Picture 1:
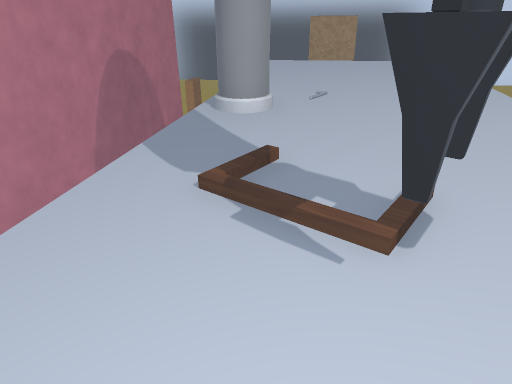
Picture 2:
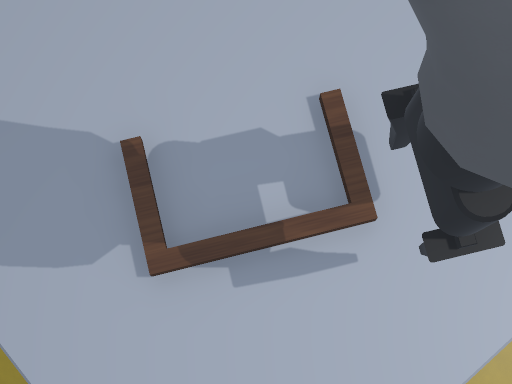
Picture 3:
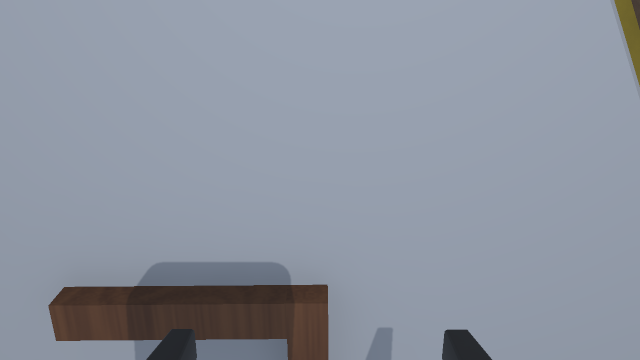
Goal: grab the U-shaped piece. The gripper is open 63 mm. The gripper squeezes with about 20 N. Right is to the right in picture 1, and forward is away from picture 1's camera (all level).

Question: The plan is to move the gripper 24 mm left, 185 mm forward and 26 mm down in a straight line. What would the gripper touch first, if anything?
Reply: Nothing
